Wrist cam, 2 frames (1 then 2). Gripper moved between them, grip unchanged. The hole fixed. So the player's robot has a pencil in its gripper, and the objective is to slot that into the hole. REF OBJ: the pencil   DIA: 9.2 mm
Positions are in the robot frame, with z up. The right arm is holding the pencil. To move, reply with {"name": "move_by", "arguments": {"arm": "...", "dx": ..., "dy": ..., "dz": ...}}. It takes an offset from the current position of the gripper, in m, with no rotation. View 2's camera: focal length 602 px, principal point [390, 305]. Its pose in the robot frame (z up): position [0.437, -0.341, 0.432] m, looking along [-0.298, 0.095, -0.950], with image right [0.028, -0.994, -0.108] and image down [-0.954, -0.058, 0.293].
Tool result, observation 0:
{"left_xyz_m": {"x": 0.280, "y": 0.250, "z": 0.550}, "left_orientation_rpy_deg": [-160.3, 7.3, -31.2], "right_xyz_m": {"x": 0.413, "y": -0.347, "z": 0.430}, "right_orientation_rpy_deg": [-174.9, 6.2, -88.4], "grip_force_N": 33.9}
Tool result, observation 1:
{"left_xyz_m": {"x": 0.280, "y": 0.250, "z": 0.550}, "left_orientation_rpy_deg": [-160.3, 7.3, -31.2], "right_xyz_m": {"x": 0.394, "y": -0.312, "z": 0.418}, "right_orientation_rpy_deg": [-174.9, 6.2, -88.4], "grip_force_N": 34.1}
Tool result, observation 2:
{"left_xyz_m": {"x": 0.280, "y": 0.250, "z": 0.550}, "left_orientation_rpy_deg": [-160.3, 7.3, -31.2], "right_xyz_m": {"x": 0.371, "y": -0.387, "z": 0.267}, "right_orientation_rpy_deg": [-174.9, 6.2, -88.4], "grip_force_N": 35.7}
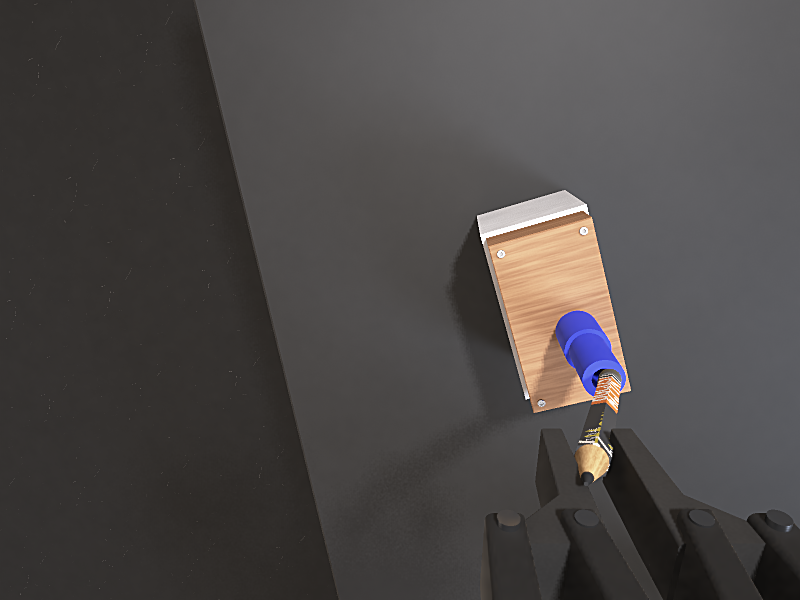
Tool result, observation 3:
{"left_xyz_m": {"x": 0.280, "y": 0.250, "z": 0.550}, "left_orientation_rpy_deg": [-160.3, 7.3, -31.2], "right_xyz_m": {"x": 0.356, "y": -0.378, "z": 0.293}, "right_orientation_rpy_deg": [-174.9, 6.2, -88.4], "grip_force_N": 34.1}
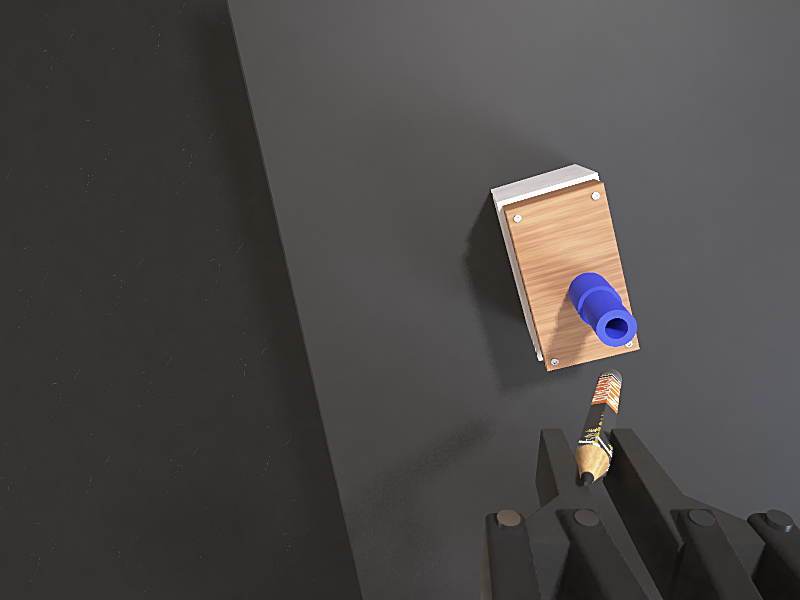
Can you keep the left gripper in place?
{"name": "move_by", "arguments": {"arm": "left", "dx": 0.000, "dy": 0.000, "dz": 0.000}}
